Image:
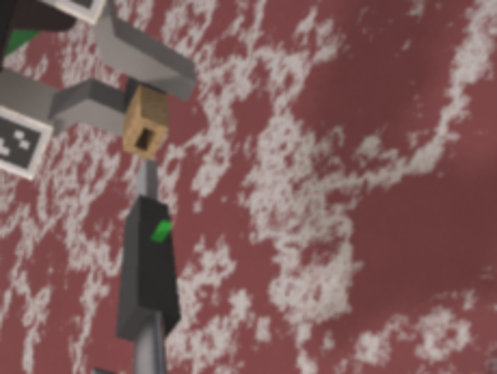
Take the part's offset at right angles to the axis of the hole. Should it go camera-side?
No.
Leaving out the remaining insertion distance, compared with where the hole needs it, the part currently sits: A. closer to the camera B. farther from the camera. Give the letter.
A
